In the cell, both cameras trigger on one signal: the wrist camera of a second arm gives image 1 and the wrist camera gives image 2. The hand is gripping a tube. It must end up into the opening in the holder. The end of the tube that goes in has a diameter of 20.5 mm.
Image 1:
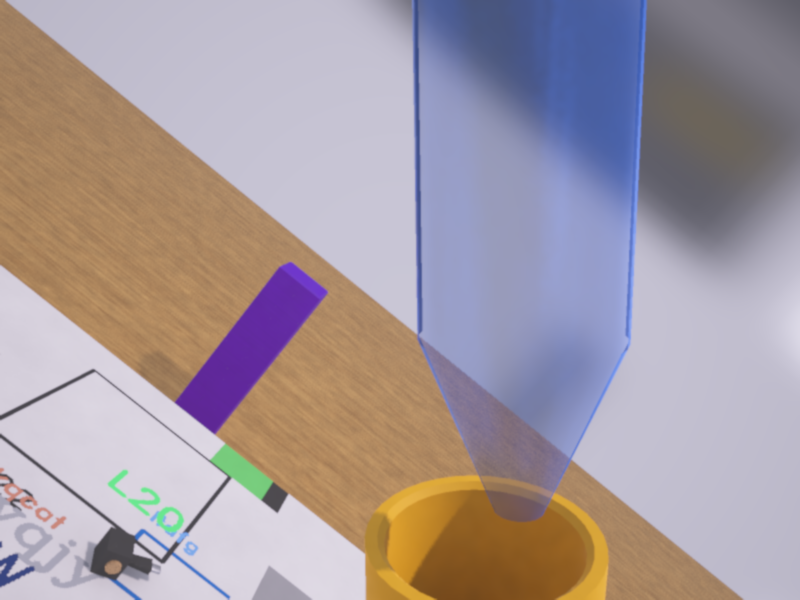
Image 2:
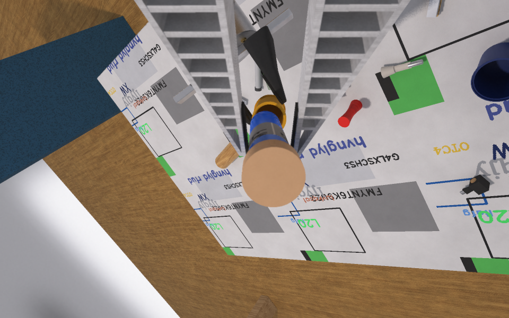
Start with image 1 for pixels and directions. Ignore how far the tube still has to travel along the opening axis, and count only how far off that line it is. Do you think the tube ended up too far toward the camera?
Yes

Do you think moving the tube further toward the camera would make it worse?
Yes
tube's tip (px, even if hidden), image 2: [264, 121]
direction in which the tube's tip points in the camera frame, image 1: [0.02, 0.98, 0.20]
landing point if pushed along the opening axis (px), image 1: [517, 542]

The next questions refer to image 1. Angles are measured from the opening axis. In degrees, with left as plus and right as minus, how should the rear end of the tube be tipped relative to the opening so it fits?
-2°
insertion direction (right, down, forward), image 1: [0.00, 0.96, 0.26]

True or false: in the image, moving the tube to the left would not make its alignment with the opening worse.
True

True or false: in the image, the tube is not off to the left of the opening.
True
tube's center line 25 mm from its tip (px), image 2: [265, 128]
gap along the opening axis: 4.0 mm

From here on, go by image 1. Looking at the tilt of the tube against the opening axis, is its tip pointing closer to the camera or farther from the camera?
closer

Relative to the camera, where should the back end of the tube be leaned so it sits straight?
Toward the camera
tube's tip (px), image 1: [518, 509]
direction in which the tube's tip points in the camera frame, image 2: [0.00, -0.30, 0.96]
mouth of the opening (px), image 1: [484, 536]
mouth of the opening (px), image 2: [269, 119]
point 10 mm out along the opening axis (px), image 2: [268, 120]
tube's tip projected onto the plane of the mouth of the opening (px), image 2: [264, 120]
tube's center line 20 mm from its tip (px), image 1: [521, 321]
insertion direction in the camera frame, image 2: [0.05, -0.25, 0.97]
